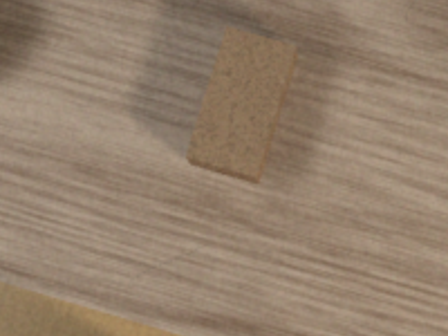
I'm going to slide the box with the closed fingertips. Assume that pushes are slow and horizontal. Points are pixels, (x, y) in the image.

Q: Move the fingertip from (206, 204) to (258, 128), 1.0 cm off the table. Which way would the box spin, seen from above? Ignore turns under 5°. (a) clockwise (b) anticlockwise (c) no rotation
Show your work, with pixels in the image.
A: In the image, it goes mostly up.
The center of mass is at (242, 106).
The push's line passes right of the center of mass.
Pushing up, right of the center of mass, turns it counterclockwise.
Answer: b
